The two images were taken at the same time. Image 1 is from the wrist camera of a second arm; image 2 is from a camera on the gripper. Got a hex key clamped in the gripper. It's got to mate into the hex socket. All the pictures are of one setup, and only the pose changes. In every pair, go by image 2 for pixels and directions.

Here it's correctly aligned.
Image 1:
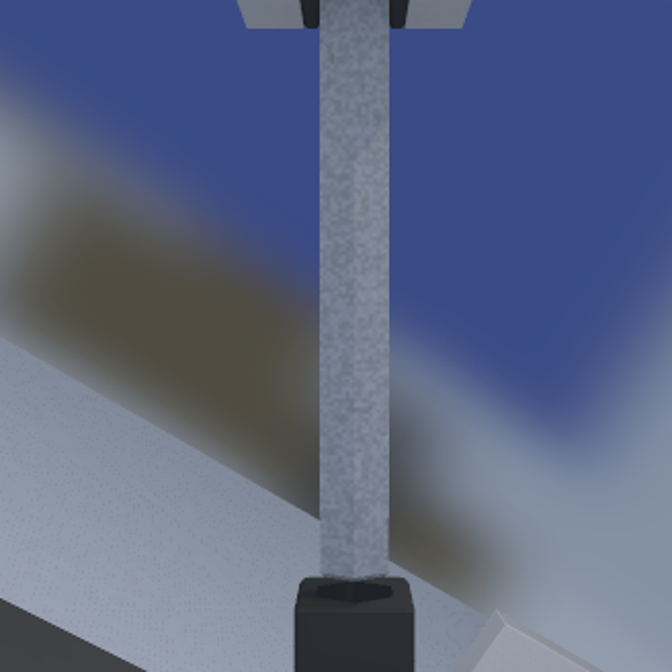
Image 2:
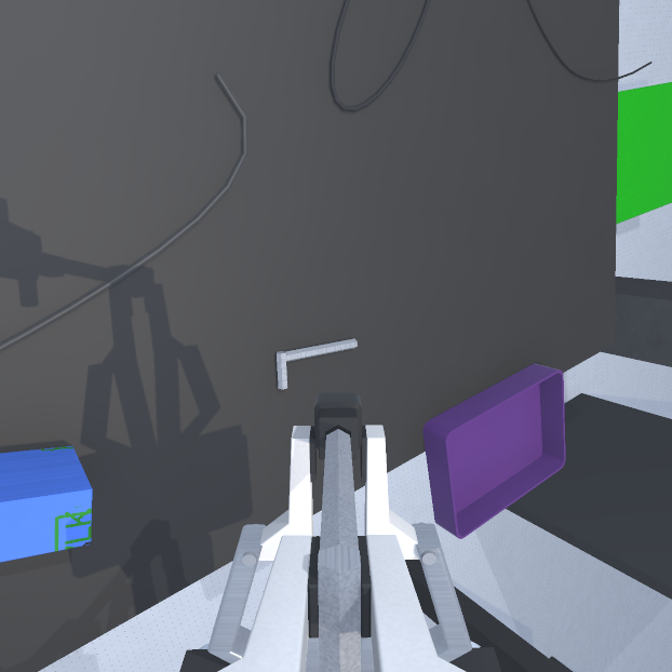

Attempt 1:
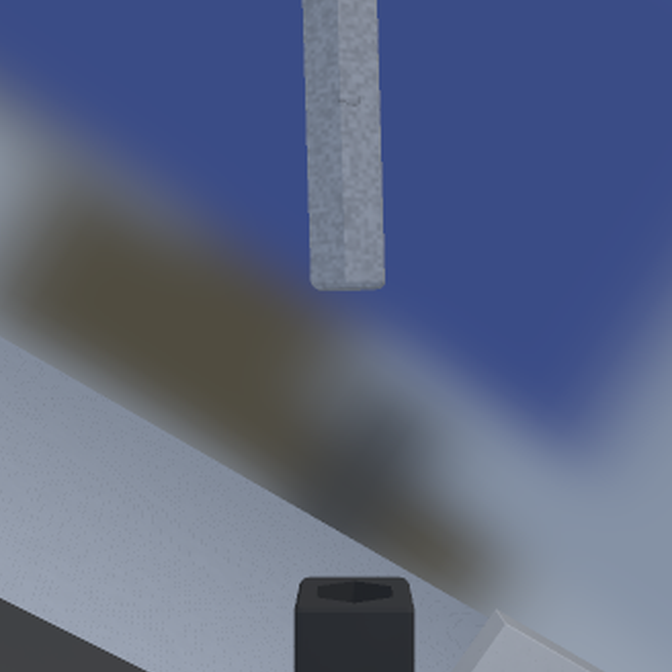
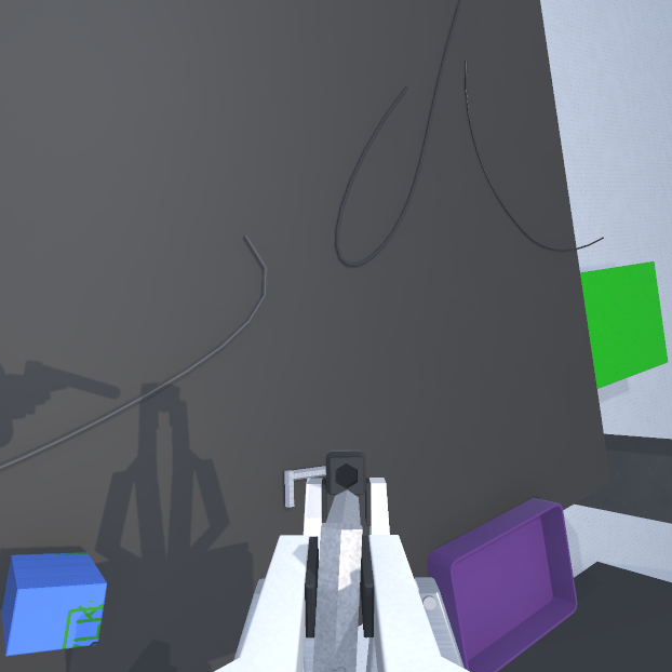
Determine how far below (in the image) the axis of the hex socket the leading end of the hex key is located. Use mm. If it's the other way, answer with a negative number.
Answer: +5.0
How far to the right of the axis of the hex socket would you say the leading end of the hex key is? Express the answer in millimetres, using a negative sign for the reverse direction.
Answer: -0.5
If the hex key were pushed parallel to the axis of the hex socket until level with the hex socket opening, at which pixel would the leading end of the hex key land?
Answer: x=345, y=491
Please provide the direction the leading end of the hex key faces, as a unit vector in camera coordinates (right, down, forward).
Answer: [0.03, 0.16, 0.99]
